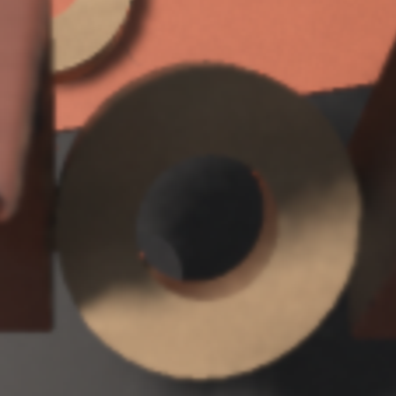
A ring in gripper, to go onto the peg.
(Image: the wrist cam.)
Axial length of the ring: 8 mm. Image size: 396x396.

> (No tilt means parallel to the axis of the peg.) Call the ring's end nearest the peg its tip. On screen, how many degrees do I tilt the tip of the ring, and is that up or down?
18°, down
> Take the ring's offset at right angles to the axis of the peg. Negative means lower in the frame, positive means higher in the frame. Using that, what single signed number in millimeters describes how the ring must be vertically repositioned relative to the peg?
-1.4 mm
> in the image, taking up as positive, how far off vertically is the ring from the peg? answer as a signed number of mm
+1.4 mm
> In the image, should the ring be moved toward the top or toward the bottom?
Bottom
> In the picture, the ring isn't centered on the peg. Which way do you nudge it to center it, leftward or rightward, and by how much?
Leftward, 3.5 mm
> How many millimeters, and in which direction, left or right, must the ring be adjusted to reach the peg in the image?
3.5 mm, left
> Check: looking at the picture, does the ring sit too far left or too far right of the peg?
Too far right
